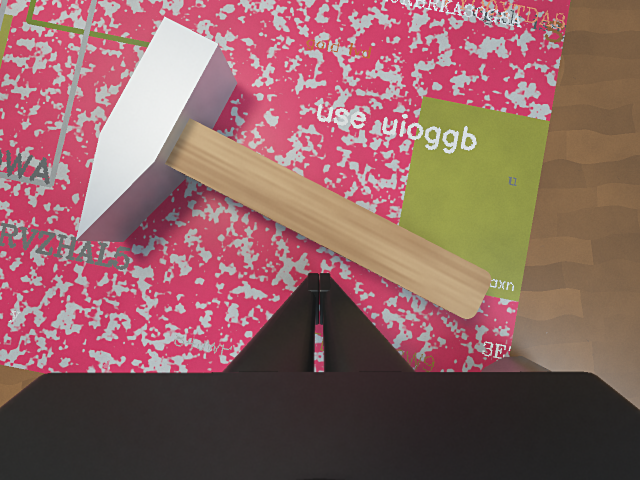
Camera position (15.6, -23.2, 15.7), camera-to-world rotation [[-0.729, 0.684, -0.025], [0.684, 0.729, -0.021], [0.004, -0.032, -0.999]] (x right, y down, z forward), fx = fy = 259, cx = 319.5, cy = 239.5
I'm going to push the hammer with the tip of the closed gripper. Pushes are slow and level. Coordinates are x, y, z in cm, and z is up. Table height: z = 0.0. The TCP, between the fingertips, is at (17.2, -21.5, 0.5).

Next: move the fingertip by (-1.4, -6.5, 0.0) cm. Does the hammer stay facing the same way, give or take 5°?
No.

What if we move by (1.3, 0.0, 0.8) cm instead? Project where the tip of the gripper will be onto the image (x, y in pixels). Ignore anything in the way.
(301, 306)

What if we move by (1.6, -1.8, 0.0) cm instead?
(277, 285)

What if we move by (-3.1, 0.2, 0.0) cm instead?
(359, 254)

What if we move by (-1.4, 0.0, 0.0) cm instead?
(336, 271)
